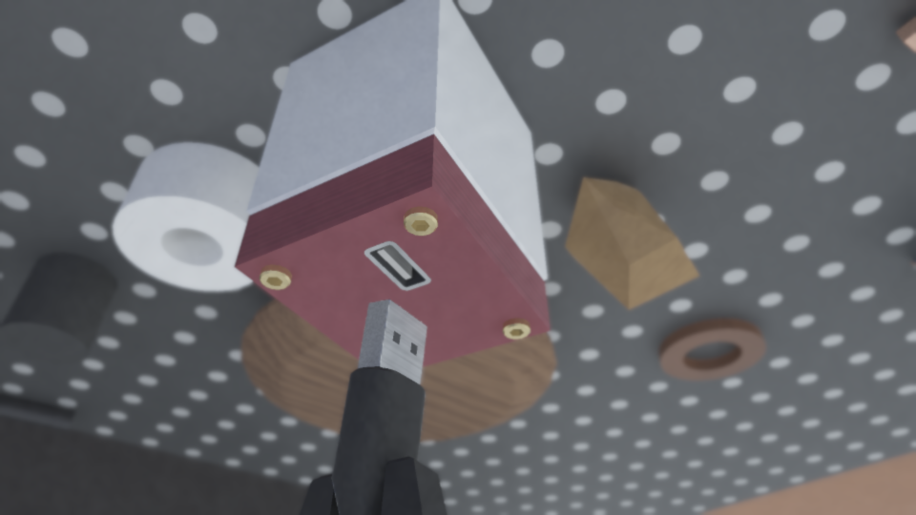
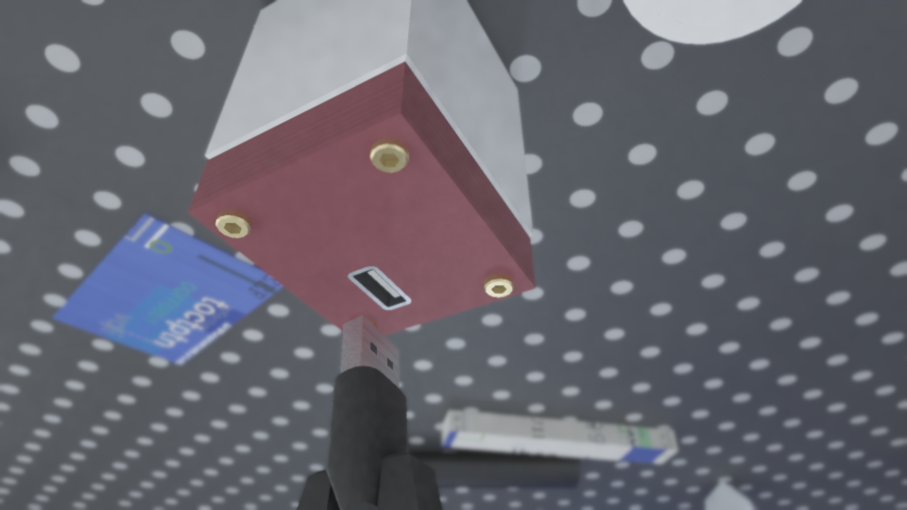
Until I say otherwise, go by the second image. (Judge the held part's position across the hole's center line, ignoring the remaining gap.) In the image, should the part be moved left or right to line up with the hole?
Right

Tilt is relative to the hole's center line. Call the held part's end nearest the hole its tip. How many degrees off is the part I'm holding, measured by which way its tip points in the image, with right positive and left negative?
-3°

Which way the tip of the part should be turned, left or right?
It should be turned to the right.

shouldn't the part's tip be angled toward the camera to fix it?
yes

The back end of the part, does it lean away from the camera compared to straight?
No
